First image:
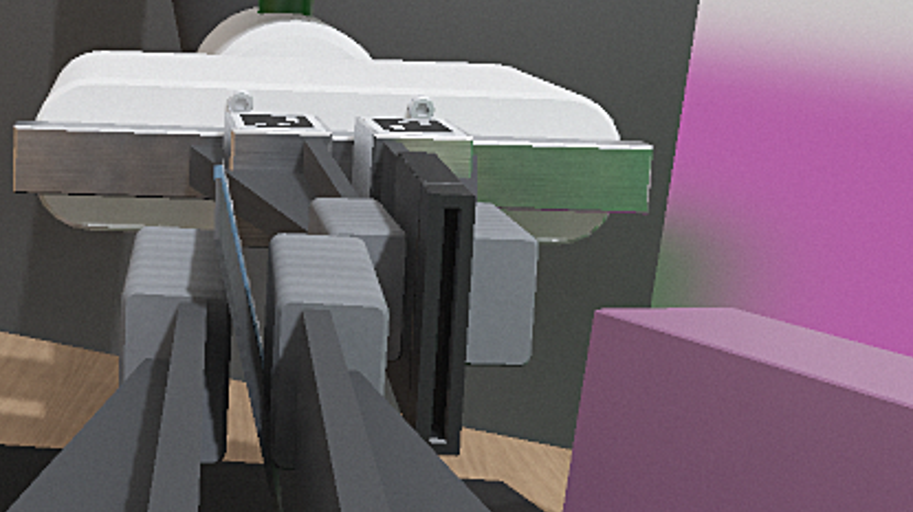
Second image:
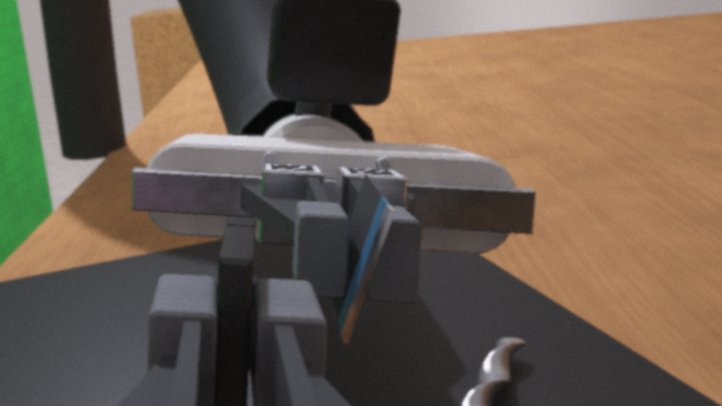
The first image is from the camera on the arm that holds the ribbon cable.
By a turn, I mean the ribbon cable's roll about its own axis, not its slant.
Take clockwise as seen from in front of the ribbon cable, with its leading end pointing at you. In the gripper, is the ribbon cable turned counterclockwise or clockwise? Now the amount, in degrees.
14° clockwise
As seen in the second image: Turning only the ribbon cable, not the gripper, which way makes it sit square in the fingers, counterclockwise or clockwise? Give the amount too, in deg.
14° counterclockwise
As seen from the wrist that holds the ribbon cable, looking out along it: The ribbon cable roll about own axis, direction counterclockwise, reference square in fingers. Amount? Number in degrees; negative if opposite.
14
